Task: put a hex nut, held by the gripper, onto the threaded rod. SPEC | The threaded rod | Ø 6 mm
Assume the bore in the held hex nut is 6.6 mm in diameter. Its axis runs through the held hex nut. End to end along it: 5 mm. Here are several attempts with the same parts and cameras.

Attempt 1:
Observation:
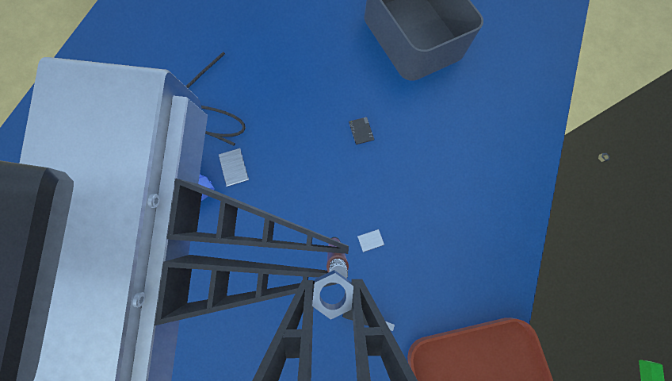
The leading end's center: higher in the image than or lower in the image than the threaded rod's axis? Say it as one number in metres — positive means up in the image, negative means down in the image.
-0.0017
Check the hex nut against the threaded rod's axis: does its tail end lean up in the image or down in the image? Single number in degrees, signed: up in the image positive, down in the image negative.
+0.1
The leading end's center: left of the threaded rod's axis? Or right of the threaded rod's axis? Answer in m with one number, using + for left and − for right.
+0.0021

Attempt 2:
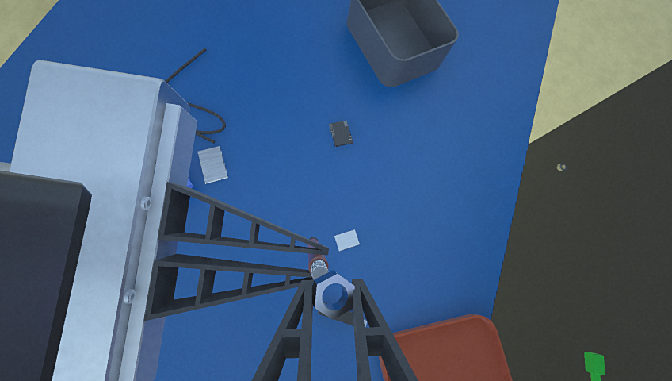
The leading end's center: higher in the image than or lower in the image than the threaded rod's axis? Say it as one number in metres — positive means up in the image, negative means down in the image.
+0.0006
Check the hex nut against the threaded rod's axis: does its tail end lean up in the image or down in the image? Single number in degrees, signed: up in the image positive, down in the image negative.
-1.2
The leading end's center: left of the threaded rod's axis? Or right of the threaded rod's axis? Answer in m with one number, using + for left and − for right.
-0.0014

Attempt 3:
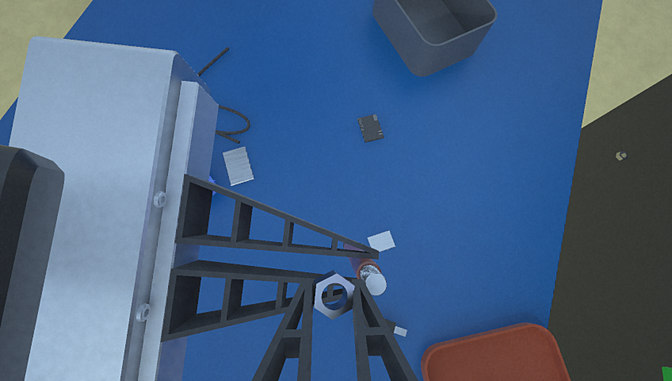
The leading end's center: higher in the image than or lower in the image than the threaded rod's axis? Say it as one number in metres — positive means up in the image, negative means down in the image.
-0.0014
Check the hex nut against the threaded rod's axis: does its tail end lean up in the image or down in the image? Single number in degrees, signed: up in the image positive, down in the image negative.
-1.1
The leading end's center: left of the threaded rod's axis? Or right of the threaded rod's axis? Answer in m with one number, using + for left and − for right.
+0.0121

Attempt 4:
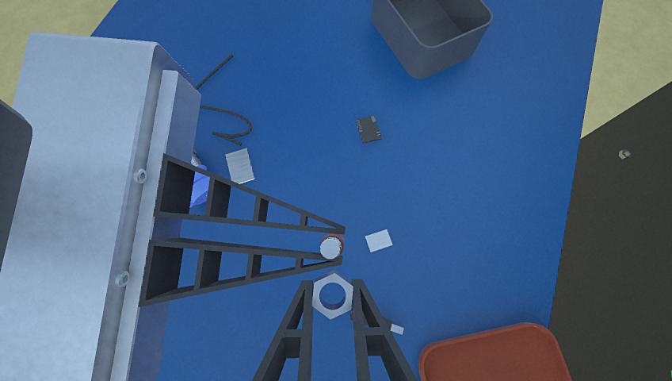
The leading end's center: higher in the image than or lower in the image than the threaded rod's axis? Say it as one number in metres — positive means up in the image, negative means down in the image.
-0.0104
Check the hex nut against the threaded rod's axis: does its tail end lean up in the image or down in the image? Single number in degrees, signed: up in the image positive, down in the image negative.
-1.7
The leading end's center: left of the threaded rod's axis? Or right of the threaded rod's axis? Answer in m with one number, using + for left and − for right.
-0.0009

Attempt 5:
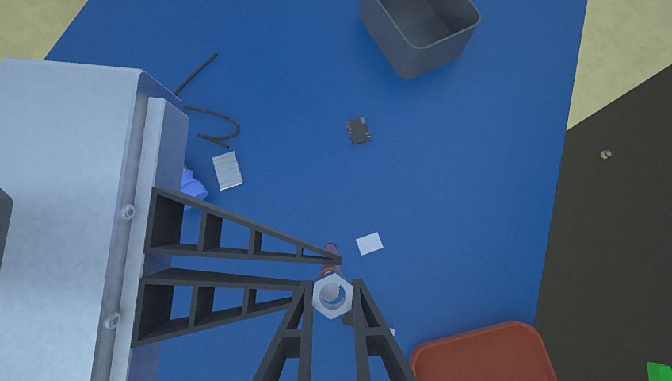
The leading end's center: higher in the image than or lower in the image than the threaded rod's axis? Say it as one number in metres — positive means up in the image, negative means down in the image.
+0.0014
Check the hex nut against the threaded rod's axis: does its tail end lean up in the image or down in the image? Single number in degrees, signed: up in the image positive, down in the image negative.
0.0
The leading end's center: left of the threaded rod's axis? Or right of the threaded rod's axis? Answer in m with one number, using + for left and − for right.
-0.0008

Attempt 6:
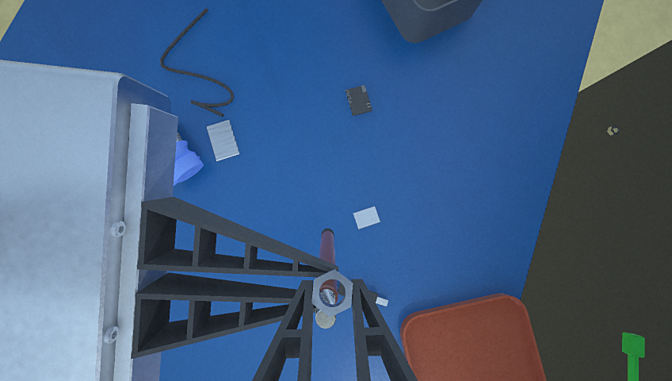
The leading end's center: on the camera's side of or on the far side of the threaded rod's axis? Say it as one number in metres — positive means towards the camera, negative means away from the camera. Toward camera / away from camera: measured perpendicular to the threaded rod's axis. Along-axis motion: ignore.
+0.0104
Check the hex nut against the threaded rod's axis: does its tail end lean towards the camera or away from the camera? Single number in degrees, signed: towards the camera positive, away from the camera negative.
+15.4
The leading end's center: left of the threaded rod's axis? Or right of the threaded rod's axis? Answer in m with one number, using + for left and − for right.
-0.0019

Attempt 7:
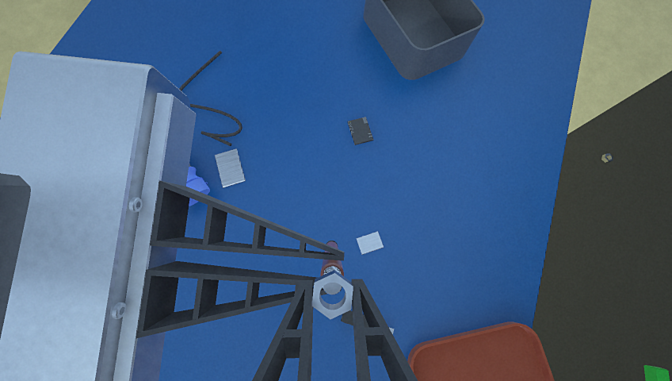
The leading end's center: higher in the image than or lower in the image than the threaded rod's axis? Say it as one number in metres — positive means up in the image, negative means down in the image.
0.0000
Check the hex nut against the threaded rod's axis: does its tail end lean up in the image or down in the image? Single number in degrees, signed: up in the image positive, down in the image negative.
0.0
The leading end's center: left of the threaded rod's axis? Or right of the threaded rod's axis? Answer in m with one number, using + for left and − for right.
0.0000

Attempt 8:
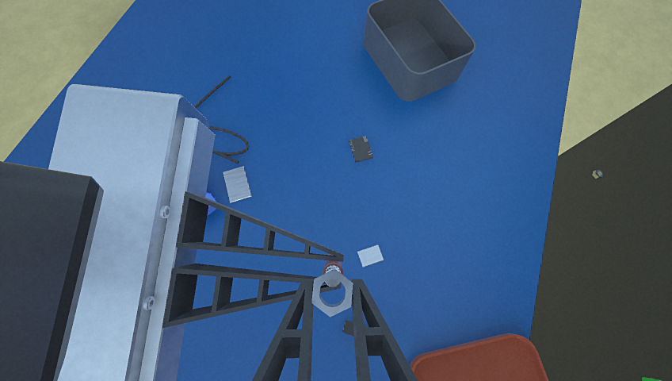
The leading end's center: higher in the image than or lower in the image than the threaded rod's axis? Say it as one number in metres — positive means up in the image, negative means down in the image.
-0.0001
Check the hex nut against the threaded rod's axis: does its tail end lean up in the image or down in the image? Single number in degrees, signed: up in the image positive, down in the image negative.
+4.1
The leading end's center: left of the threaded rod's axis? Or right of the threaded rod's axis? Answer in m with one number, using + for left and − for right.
0.0000
